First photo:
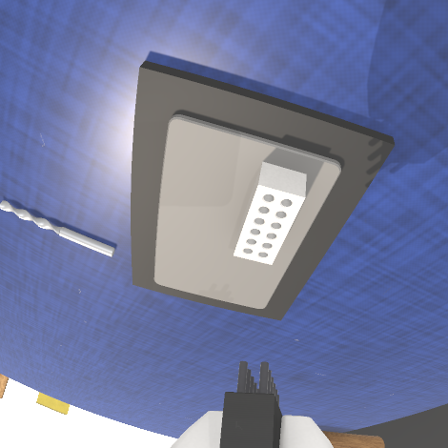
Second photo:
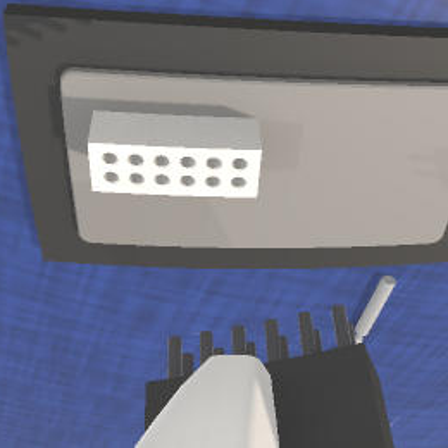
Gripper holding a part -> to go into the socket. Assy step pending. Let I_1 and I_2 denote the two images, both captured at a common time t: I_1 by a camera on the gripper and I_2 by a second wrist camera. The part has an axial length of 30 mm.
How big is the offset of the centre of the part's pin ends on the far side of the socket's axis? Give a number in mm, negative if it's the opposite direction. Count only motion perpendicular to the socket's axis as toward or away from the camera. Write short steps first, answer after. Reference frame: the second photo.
The second photo: leading end at (259, 333), socket at (174, 172)
The first photo: leading end at (261, 380), socket at (265, 229)
Let g be the gap along the axis, d the offset away from the second photo's camera, and s the offset to the right in the second photo
s ≈ 13.4 mm
In the second photo it looks 24.3 mm out along the axis: 0.7 g + 0.71 d - 0.05 s = 24.3
In the first photo it looks 3.5 mm across the axis (right is positive): -0.99 d - 0.13 s = 3.5
Solving: g = 41.0 mm, d = -5.3 mm
Answer: -5.3
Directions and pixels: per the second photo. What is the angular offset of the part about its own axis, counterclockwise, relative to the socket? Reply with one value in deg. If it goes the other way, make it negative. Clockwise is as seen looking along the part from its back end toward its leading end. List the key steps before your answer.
Across its leading end, its midline runs from (181, 347) to (342, 316)
Matched to the socket, that would run from (174, 331) to (343, 333)
So it's rolled about 21° counterclockwise
Answer: 21
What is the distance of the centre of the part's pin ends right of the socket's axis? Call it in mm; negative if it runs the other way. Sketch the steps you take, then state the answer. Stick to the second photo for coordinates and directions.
Leading end at (259, 333), socket at (174, 172)
Gap along the axis ≈ 41.1 mm
Pushed straight in, it lands at (242, 152)
Its miss has a component of 69.0 px right
Scale that way ≈ 5.15 px/mm
Offset = 69.0 / 5.15 = 13.4 mm
Answer: 13.4
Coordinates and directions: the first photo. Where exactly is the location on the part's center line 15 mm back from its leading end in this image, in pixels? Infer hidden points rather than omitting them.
(258, 434)
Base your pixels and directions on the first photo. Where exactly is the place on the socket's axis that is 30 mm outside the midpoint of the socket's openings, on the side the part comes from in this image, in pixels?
(254, 320)
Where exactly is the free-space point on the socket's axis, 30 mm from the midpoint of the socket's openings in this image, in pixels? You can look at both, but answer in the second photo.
(172, 296)
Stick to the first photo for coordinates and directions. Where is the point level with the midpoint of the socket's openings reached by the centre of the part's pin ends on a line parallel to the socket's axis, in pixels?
(272, 258)
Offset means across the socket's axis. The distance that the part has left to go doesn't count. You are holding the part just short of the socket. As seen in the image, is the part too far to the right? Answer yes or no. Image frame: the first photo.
Yes
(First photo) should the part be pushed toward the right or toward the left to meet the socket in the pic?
toward the left
